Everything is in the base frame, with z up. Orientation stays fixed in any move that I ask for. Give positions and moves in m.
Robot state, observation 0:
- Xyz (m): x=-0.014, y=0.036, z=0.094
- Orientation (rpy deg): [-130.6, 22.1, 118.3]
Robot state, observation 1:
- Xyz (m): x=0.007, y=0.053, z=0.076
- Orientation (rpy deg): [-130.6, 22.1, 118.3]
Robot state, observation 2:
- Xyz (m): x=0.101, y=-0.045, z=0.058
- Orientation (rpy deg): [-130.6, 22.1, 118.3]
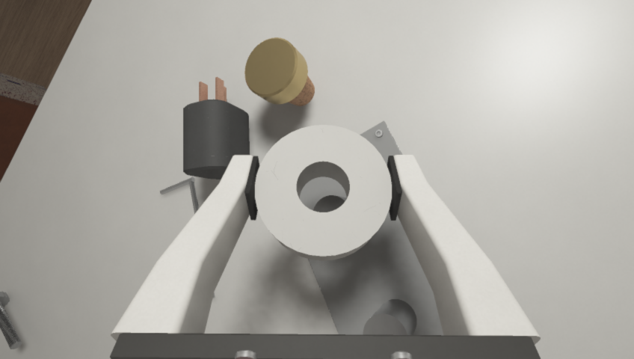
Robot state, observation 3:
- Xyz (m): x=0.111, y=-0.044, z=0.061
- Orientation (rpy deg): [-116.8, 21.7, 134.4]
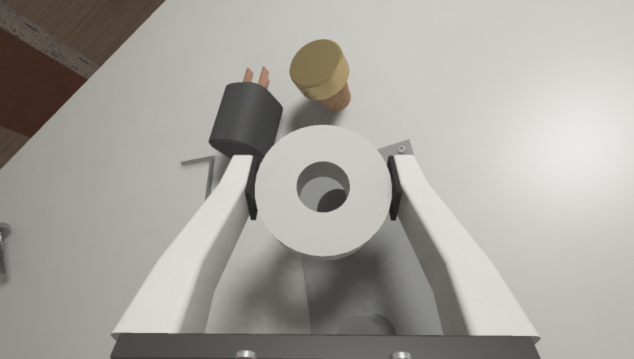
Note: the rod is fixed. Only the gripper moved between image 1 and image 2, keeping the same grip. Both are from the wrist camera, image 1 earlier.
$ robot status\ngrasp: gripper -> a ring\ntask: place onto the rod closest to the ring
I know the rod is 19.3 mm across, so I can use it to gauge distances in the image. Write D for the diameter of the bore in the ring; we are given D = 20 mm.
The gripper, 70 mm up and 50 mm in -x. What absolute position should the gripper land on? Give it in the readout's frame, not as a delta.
x=0.061, y=-0.044, z=0.131

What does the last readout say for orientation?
[-116.8, 21.7, 134.4]
